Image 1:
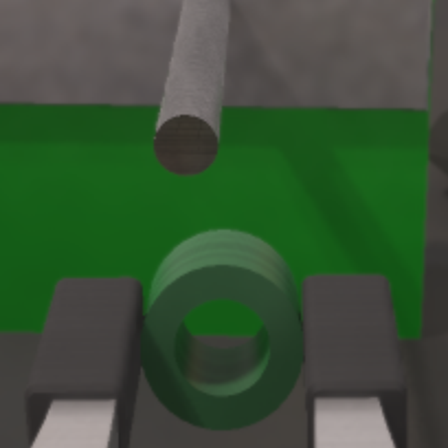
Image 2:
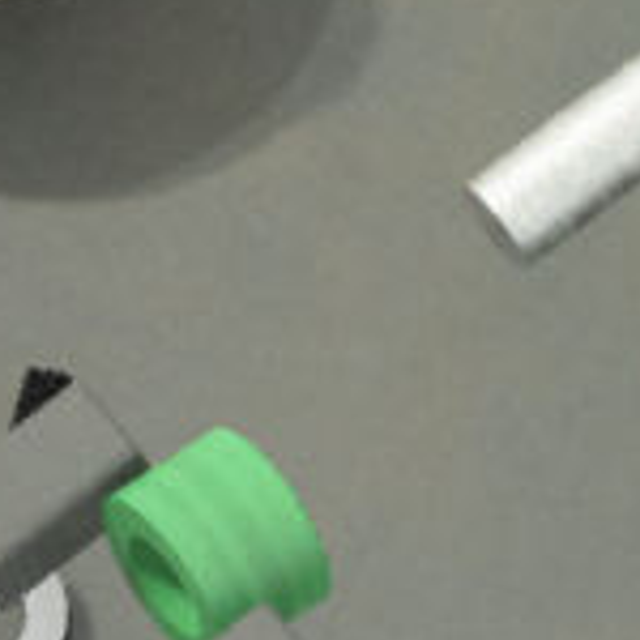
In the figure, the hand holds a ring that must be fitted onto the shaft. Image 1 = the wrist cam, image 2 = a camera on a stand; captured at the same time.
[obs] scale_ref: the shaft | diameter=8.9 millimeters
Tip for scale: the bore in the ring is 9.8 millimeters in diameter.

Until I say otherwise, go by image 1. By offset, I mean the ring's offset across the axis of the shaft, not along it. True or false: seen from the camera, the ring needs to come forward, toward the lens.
True
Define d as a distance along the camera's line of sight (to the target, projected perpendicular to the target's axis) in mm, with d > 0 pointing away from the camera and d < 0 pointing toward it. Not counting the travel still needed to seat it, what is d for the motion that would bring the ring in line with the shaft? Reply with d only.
-4.6
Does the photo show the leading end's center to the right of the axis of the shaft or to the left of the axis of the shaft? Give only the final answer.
Right
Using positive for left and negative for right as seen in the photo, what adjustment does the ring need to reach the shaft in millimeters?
+6.6 mm
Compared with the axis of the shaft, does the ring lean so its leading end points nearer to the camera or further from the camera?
Further
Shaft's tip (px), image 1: (185, 145)
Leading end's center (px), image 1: (223, 304)
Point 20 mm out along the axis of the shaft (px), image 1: (174, 220)
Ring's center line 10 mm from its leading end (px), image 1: (222, 344)
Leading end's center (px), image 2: (271, 513)
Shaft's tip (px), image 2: (493, 227)
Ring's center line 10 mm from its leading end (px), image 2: (171, 580)
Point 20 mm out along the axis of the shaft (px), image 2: (301, 372)
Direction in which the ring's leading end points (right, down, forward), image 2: [0.73, -0.48, 0.49]
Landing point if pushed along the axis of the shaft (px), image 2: (545, 304)
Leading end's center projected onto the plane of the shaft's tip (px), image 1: (230, 181)
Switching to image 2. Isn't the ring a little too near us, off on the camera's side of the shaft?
No
